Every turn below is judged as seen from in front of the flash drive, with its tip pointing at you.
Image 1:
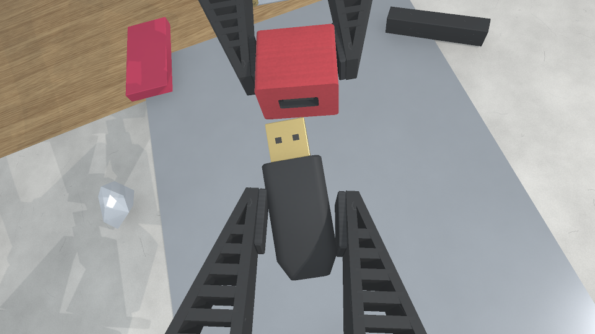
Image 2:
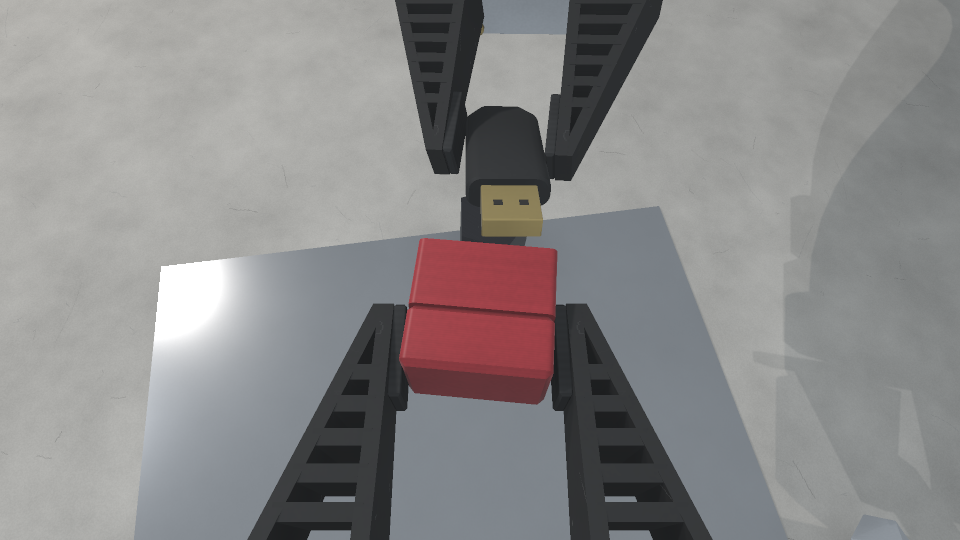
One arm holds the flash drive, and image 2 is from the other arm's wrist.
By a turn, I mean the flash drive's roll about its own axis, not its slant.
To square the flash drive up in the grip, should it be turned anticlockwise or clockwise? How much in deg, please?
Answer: 4° anticlockwise

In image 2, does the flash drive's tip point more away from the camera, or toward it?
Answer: toward
